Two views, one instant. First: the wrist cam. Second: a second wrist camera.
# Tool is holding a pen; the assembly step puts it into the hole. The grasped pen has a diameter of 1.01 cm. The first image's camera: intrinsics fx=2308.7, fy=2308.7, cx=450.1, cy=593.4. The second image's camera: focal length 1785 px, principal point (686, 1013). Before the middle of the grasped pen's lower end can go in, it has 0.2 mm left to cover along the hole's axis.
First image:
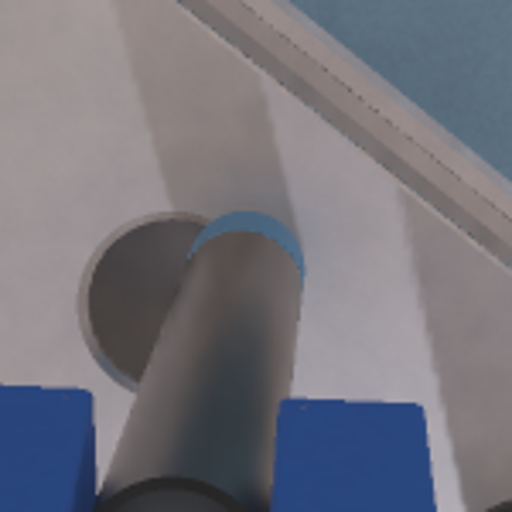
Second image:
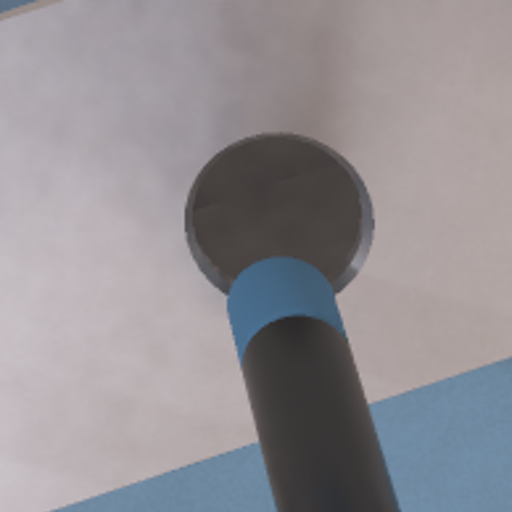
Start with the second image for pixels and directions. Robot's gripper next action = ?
Shift the pen 0.2 cm right and 0.7 cm to the near side. Then slide it straight in.
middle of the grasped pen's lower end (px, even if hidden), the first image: (247, 266)
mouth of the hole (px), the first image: (175, 308)
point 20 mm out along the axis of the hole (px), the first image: (156, 360)
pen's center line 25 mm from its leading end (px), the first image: (232, 327)
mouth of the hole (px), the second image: (280, 225)
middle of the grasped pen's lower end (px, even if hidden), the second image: (280, 301)
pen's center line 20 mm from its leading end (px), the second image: (315, 427)
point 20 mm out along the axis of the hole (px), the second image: (317, 351)
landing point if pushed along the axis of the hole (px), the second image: (280, 300)
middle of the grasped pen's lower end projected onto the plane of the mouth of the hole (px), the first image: (247, 266)
